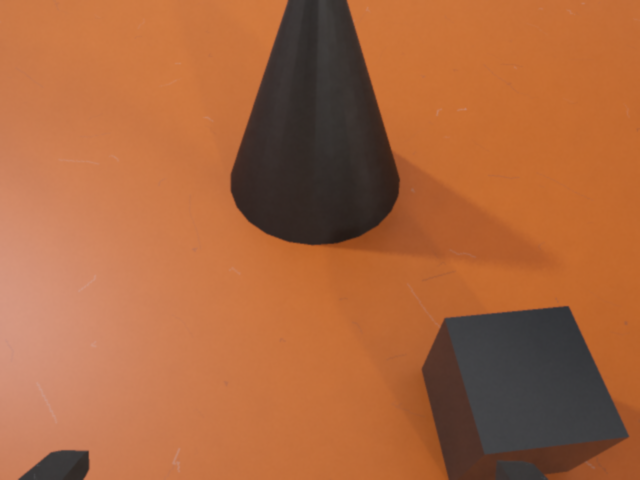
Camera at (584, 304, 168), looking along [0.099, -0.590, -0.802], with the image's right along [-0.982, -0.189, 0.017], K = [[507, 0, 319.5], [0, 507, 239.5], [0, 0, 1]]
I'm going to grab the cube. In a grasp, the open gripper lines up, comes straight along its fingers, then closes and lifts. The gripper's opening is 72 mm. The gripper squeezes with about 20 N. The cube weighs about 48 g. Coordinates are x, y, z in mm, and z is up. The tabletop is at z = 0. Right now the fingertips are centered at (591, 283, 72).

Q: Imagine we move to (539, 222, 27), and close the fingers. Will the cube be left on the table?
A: No.

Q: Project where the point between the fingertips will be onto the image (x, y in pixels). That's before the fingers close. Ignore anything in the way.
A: (503, 328)

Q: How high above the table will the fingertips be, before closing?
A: 27 mm
